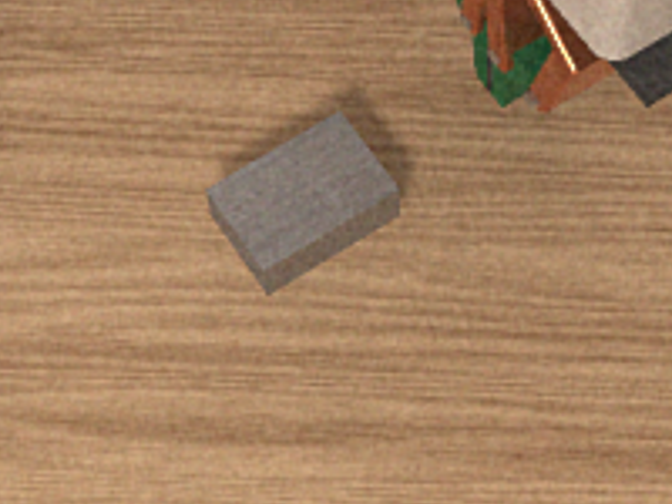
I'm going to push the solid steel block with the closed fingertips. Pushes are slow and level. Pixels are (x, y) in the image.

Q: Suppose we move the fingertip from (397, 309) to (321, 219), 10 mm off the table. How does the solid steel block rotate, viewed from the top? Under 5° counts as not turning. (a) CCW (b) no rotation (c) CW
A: b
